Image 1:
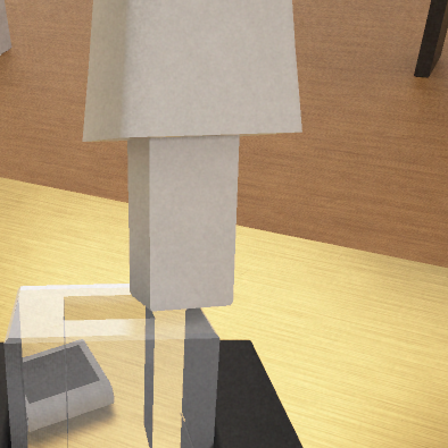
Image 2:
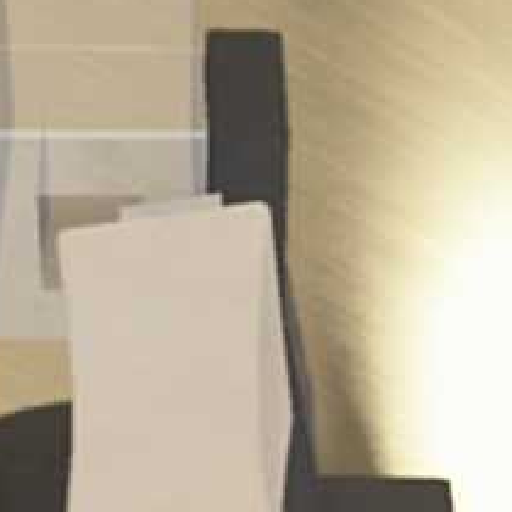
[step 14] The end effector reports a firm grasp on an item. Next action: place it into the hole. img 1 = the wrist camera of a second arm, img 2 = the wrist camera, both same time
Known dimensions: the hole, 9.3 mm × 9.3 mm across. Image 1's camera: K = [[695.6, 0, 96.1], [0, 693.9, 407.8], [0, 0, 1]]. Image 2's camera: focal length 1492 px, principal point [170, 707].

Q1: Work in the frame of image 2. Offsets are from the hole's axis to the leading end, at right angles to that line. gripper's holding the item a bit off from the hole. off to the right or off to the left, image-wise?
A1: to the right

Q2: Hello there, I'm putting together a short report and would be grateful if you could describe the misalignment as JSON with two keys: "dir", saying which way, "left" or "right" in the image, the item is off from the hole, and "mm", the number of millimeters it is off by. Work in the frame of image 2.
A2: {"dir": "right", "mm": 8}

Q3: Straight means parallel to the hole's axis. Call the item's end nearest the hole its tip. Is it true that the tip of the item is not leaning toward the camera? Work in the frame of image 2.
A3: Yes

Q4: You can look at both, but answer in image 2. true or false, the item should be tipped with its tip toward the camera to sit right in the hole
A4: true

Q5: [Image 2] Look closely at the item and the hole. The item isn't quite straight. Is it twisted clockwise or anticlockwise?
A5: anticlockwise

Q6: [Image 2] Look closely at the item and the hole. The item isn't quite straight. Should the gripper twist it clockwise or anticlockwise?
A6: clockwise
